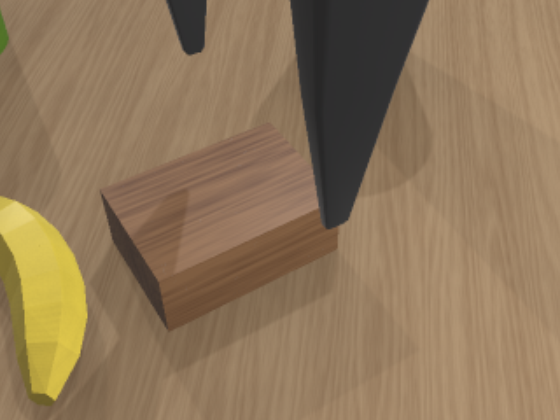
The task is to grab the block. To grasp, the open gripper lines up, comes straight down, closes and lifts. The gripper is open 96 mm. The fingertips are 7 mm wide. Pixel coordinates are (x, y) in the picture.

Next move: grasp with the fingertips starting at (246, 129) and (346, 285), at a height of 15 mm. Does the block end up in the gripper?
Yes.
